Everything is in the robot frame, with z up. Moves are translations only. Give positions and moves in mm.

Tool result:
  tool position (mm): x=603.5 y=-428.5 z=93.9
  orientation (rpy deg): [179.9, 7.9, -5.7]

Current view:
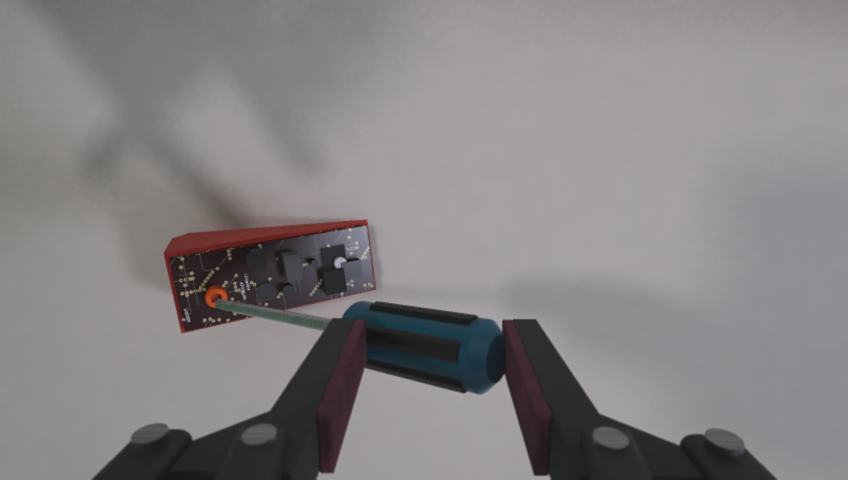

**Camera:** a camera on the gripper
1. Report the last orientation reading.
[179.9, 7.9, -5.7]
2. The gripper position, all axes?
x=603.5 y=-428.5 z=93.9
